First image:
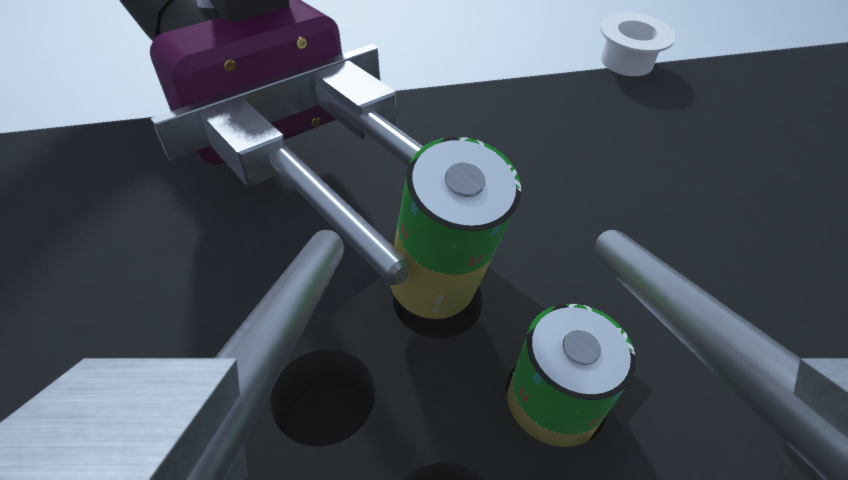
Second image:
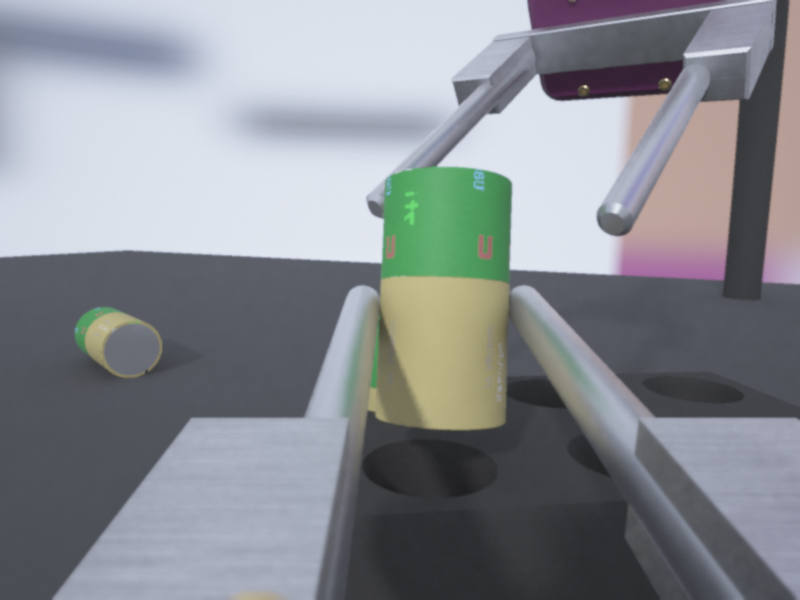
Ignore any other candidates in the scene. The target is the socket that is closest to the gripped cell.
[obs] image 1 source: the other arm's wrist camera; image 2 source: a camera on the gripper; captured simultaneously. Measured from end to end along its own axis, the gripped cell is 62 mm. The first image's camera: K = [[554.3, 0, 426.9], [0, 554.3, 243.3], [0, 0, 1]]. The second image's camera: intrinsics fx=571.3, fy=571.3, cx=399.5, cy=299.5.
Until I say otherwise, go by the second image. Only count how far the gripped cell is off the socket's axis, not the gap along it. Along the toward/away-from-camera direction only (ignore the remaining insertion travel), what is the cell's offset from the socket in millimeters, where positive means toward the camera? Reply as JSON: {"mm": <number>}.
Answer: {"mm": 2}
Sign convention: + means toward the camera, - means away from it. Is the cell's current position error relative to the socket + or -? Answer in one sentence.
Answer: The error is +.
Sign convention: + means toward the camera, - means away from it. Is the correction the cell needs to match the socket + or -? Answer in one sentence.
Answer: The correction is -.
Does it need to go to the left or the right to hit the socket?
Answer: left
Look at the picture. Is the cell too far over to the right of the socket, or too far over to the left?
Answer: right
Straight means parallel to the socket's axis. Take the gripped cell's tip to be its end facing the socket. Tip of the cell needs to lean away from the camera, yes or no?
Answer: Yes
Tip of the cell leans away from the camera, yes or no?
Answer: No
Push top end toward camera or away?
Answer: toward
